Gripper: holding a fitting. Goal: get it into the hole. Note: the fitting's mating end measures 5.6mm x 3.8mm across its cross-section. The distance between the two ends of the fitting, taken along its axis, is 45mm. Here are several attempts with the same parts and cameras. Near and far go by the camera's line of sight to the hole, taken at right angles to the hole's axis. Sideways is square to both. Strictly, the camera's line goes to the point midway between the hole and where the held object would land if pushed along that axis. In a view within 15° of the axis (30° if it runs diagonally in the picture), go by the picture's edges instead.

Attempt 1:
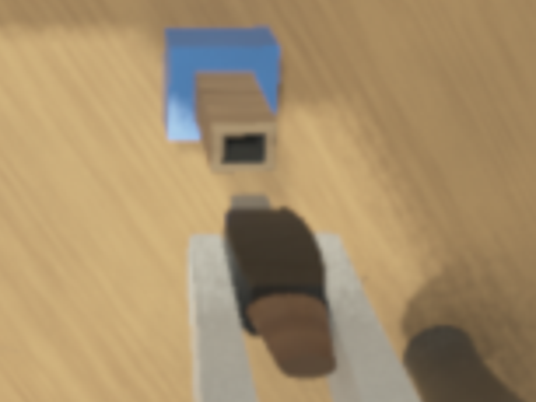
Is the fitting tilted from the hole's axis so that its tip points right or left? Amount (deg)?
1 degree left
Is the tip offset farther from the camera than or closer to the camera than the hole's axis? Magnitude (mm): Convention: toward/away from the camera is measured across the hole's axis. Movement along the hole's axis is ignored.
3.6 mm farther
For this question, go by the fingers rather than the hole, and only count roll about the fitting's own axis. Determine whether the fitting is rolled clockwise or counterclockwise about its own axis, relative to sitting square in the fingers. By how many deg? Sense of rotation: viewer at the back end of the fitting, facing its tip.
0 degrees
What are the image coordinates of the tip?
(247, 205)
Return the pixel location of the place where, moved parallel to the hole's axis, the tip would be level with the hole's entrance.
(235, 173)
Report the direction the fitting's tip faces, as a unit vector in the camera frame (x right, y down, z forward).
[0.00, -0.39, 0.92]
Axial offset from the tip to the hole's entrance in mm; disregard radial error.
11.9 mm

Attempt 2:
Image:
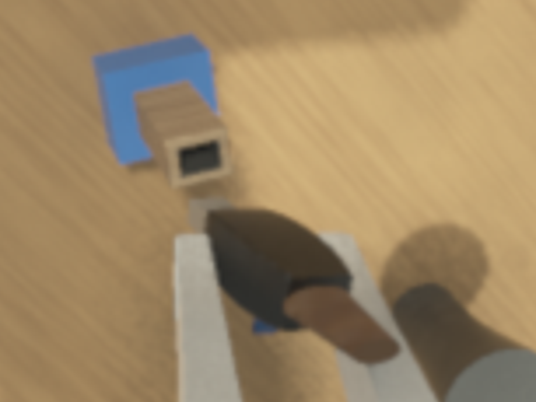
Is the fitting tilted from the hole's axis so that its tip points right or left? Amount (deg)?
11 degrees left
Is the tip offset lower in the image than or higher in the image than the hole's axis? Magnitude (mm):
3.7 mm lower
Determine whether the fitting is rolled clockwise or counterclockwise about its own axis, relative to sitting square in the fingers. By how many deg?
6 degrees clockwise
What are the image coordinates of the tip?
(204, 209)
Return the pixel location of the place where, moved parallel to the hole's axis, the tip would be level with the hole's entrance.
(185, 181)
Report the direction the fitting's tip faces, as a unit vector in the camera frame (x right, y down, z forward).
[-0.33, -0.35, 0.88]
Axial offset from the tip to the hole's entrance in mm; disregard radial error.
11.5 mm

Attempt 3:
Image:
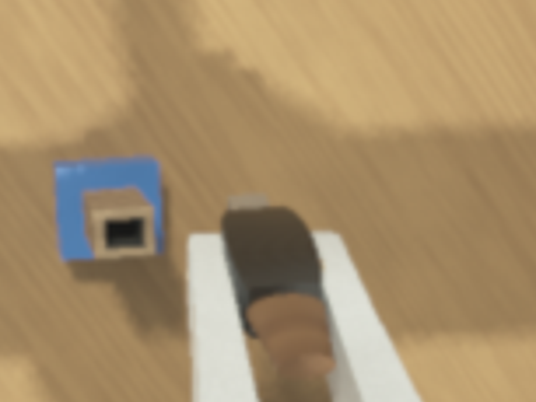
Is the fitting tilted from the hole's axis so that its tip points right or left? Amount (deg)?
3 degrees right
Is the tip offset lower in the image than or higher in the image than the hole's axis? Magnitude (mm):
7.2 mm higher
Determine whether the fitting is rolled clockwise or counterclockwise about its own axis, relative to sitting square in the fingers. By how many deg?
4 degrees counterclockwise
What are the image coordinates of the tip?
(246, 205)
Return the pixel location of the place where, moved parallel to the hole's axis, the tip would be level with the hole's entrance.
(222, 189)
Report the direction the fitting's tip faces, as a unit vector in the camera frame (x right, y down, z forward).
[0.00, -0.39, 0.92]
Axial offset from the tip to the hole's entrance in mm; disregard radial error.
Unclear when looking along the axis: roughly 3 to 23 mm. A side view would settle it.

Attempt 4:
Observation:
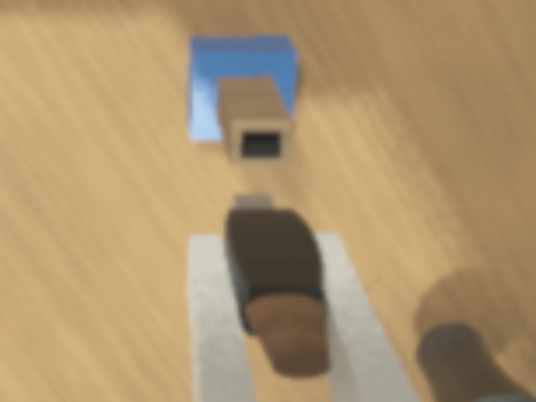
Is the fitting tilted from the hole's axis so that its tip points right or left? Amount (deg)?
0 degrees
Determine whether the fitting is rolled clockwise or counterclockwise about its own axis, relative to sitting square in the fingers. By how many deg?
0 degrees
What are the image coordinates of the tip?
(251, 205)
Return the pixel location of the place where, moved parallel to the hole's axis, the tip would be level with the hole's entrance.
(232, 146)
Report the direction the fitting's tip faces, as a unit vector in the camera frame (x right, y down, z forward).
[0.02, -0.39, 0.92]
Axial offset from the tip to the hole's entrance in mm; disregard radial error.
24.9 mm

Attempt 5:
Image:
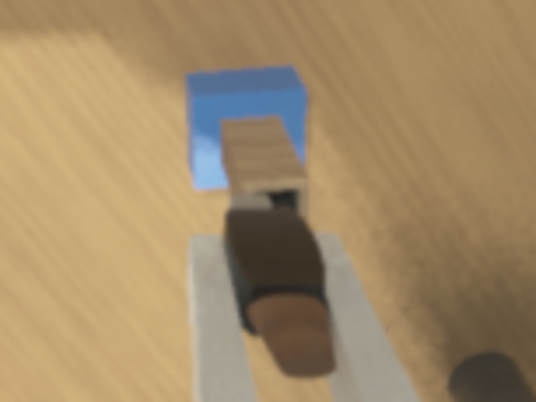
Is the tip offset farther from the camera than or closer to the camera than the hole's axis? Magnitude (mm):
3.2 mm closer
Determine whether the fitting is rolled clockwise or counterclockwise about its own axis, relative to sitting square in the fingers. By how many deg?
0 degrees
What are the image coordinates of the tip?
(247, 205)
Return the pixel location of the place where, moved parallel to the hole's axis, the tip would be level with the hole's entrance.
(244, 197)
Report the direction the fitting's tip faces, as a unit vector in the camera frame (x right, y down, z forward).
[0.00, -0.39, 0.92]
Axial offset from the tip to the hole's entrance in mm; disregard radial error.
2.9 mm

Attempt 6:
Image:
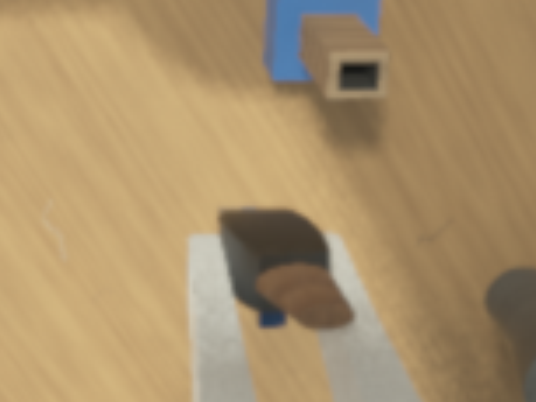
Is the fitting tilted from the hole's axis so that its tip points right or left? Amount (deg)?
9 degrees left
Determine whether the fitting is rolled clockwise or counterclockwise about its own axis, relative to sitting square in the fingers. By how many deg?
1 degree counterclockwise
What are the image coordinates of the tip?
(236, 219)
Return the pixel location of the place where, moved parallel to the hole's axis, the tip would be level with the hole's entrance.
(212, 151)
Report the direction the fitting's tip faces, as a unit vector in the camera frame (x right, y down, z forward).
[-0.08, -0.22, 0.97]
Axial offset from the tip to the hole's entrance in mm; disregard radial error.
28.1 mm

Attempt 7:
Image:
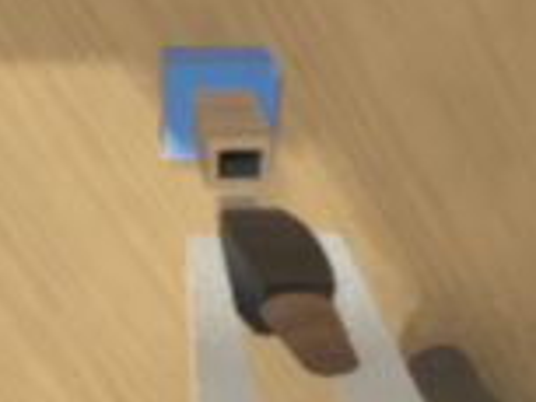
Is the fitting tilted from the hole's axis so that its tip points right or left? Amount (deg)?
6 degrees left
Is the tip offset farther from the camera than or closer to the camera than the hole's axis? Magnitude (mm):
1.6 mm farther
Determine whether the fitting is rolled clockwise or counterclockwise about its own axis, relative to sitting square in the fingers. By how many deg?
4 degrees clockwise
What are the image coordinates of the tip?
(233, 206)
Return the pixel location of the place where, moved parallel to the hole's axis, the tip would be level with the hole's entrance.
(224, 179)
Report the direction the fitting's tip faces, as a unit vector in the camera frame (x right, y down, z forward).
[-0.11, -0.38, 0.92]
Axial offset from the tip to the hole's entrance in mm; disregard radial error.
10.3 mm

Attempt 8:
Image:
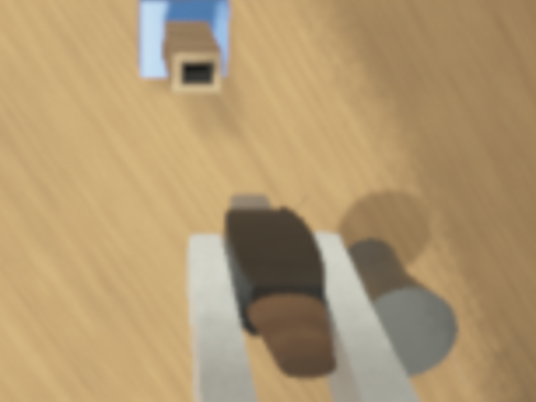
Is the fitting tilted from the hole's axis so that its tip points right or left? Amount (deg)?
0 degrees
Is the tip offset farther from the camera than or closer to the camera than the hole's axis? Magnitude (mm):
0.0 mm
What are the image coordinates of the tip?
(247, 205)
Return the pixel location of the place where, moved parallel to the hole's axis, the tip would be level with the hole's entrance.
(197, 73)
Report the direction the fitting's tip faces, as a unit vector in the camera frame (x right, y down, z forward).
[0.00, -0.39, 0.92]
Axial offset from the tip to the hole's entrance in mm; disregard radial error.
66.2 mm
